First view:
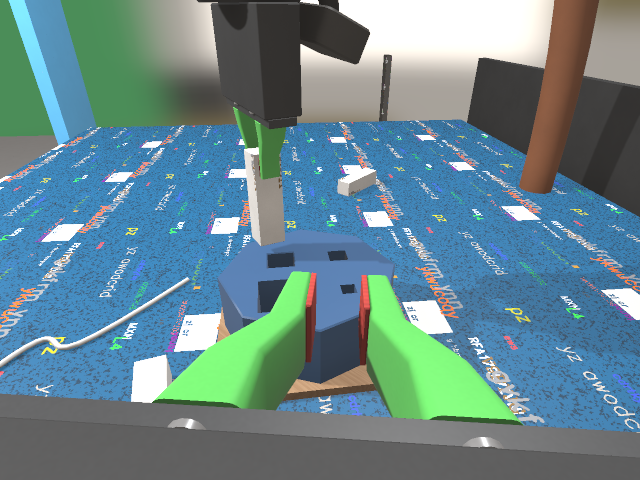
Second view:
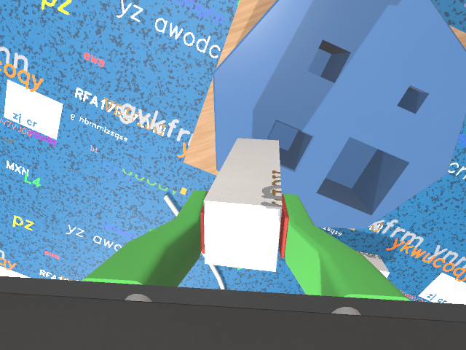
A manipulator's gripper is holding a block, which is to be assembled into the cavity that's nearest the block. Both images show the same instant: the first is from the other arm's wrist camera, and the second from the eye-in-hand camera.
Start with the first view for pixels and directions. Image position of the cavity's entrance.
(280, 259)
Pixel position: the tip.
(268, 239)
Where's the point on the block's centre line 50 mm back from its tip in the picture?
(264, 182)
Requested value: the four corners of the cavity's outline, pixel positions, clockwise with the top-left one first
(267, 253), (293, 251), (295, 265), (267, 267)
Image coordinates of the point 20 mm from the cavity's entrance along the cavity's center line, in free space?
(279, 238)
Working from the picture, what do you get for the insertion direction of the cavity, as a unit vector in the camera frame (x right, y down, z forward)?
[0.00, 0.86, 0.51]
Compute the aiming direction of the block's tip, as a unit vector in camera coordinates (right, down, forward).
[0.01, 0.89, 0.45]
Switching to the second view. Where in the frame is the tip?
(256, 158)
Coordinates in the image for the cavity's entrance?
(286, 146)
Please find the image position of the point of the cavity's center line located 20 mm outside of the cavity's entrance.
(289, 158)
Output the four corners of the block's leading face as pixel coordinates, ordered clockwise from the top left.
(238, 138), (277, 141), (274, 177), (237, 175)
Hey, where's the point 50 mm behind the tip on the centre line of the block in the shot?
(248, 198)
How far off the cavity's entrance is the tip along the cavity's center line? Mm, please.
12.6 mm
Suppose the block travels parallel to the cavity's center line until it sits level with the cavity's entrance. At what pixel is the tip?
(256, 151)
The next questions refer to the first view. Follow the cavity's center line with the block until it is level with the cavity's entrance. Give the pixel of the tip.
(269, 251)
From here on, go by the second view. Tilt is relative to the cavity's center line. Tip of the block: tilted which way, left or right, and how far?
3.2° to the right
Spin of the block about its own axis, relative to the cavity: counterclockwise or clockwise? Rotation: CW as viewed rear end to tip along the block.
counterclockwise
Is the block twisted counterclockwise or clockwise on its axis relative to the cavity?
counterclockwise
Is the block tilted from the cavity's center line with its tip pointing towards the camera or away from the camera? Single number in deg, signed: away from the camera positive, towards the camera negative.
2.2
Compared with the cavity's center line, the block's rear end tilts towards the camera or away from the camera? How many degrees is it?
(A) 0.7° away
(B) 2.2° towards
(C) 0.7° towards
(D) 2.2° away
B
